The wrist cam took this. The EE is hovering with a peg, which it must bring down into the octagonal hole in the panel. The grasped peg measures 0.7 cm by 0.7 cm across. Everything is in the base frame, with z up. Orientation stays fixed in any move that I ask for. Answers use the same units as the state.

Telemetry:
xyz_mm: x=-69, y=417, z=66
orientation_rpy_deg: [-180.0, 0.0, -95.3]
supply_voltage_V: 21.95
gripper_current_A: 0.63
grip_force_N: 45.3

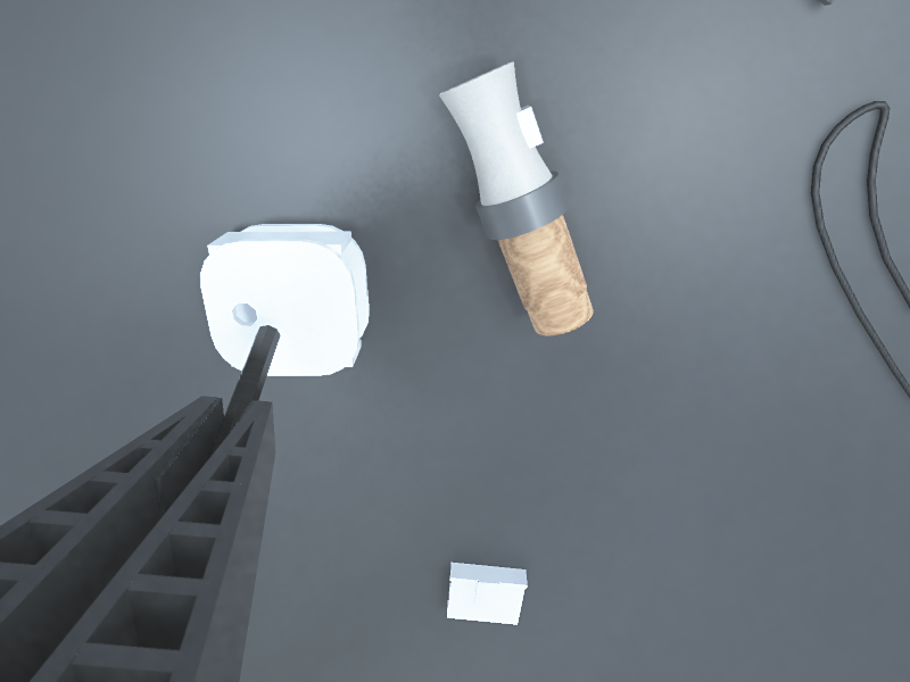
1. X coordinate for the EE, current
-69

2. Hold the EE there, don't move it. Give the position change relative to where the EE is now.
x=0, y=0, z=0

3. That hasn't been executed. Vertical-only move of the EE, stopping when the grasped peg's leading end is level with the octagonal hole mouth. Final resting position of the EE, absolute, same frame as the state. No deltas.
x=-69, y=417, z=58
